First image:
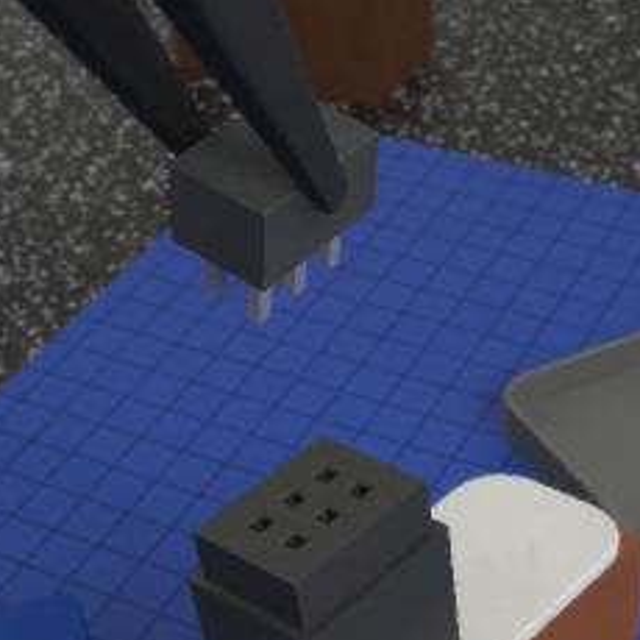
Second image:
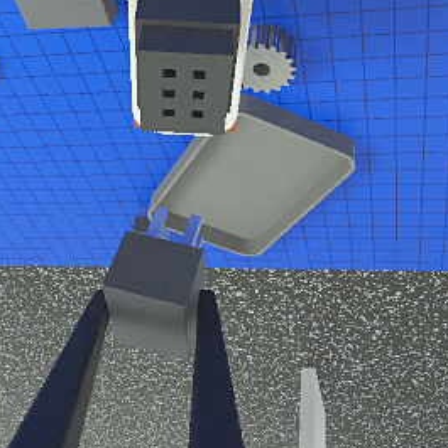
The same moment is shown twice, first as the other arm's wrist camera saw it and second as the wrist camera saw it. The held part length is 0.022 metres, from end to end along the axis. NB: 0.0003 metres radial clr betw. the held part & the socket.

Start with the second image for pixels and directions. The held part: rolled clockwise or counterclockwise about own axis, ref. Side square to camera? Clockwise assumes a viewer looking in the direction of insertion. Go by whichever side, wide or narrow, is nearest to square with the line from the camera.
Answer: counterclockwise
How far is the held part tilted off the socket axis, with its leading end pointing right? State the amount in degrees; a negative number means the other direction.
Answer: 15
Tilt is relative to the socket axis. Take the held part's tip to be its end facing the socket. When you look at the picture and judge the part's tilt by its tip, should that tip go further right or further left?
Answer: The tip should go further left.
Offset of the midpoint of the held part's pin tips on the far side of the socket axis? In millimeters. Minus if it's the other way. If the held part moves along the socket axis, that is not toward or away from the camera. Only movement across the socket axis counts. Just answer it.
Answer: 2.1
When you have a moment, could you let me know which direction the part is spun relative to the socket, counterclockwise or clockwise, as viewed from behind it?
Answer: Counterclockwise
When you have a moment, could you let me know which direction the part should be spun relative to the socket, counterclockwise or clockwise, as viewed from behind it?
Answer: Clockwise
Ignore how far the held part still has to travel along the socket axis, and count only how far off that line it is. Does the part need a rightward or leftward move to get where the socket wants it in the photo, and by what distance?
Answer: Leftward, 1.4 mm
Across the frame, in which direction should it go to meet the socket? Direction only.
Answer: left
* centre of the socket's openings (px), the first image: (309, 505)
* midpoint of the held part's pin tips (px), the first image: (272, 276)
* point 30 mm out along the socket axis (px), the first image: (281, 352)
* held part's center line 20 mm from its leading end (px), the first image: (275, 161)
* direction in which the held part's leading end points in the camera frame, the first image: [-0.05, 0.59, 0.81]
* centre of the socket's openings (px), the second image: (184, 95)
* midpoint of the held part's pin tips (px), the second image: (180, 234)
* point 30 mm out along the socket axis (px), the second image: (178, 186)
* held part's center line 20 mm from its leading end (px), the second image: (151, 315)
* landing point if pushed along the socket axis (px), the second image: (188, 100)
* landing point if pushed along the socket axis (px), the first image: (312, 496)
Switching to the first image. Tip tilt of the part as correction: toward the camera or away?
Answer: As correction, the tip should be tilted 12° toward the camera.
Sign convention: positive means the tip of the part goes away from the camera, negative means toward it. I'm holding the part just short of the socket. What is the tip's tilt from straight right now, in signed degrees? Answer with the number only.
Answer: 12
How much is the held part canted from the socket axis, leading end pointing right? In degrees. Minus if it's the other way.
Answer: -9
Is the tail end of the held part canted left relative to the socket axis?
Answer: no
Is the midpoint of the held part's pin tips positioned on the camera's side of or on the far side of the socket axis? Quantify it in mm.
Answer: far side, 2.4 mm
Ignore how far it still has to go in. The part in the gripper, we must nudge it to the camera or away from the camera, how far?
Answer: To the camera, 2.4 mm.
